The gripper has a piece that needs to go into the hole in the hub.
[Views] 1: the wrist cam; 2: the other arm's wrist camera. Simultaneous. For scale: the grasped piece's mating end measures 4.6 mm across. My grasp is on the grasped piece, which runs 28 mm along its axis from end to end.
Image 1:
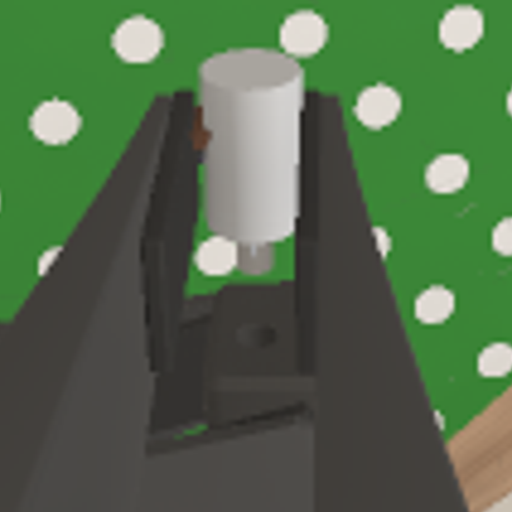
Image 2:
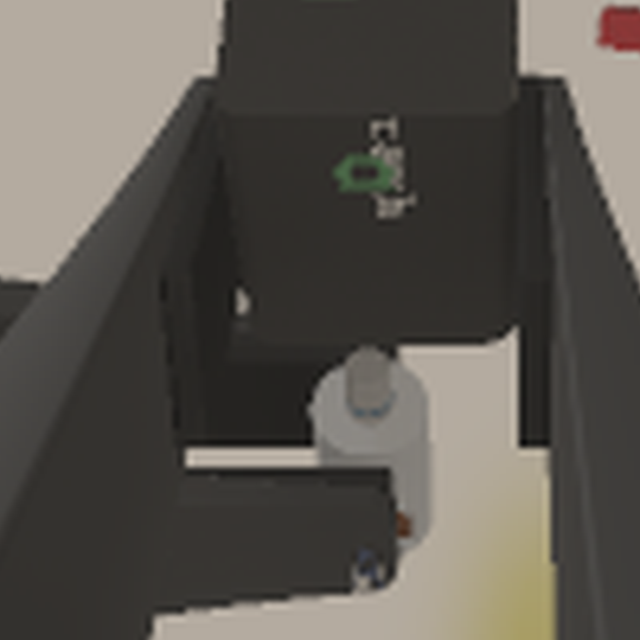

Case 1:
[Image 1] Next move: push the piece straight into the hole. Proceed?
Yes. It's lined up and straight, so guide it straight in.
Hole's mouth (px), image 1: [257, 335]
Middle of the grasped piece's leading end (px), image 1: [255, 265]
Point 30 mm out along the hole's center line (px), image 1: [251, 133]
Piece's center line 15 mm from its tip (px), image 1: [252, 162]
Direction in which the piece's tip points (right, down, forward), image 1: [0.01, 0.88, 0.48]
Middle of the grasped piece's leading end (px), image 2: [367, 366]
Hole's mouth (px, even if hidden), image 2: [363, 296]
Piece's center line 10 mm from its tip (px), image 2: [371, 423]
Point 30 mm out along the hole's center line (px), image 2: [377, 471]
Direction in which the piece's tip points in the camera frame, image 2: [0.00, -0.66, -0.75]
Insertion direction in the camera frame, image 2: [0.00, -0.66, -0.75]
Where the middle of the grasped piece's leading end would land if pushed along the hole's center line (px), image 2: [361, 296]
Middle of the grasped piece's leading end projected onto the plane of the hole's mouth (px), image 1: [257, 336]
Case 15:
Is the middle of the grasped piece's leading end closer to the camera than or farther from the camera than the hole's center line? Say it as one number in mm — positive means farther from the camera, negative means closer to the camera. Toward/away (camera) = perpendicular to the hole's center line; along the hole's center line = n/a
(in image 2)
0.0
